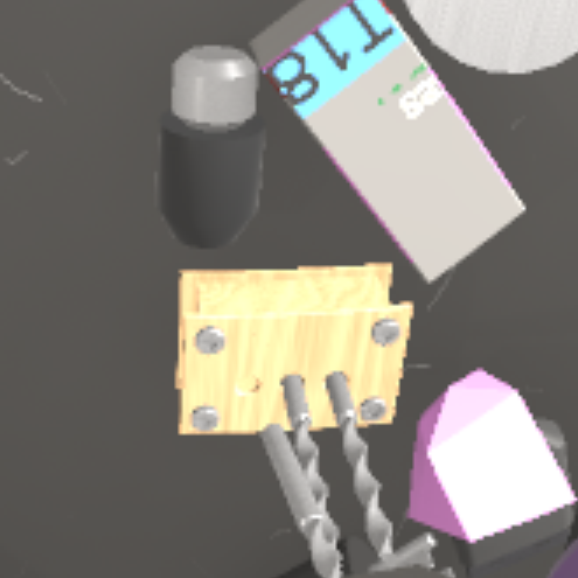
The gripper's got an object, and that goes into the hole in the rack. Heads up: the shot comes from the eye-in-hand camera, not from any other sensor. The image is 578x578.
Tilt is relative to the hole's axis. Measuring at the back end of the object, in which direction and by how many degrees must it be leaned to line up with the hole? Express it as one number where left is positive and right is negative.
+7°

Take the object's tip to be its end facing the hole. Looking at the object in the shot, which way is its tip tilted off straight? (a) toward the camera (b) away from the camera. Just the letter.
b

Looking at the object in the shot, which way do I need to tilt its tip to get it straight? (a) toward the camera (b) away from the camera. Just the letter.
a

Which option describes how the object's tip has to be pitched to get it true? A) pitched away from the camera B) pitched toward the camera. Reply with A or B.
B

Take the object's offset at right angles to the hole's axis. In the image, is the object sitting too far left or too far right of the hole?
Right
